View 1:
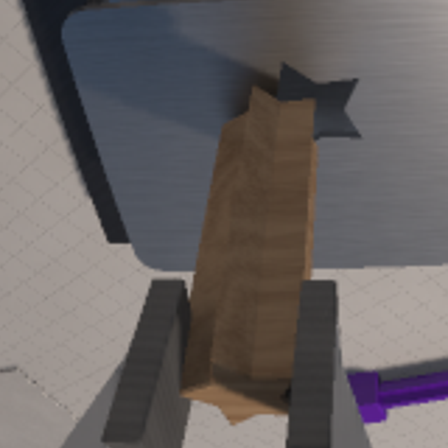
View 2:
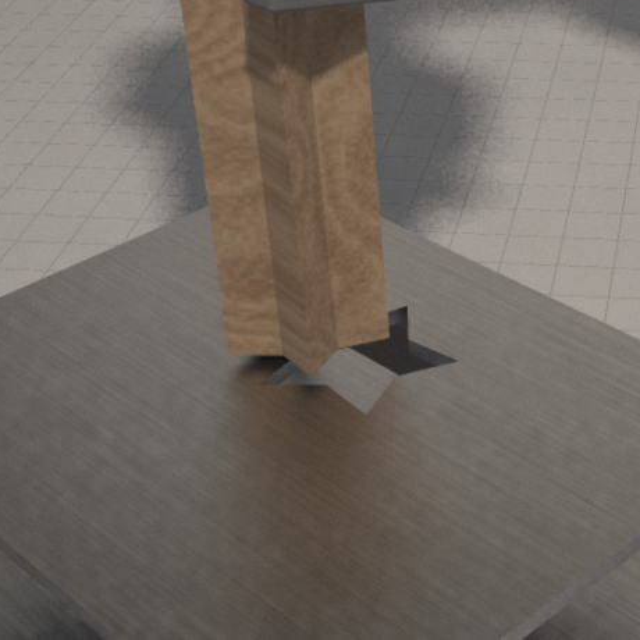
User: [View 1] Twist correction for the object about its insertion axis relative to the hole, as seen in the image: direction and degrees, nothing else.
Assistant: counterclockwise 2°

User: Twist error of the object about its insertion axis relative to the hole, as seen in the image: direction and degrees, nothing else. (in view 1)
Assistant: clockwise 2°

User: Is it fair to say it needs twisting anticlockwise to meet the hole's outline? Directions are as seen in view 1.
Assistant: Yes

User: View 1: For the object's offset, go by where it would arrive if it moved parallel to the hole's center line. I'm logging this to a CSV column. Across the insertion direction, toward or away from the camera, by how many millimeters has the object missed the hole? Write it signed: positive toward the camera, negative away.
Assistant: -4

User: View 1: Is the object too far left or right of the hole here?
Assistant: left
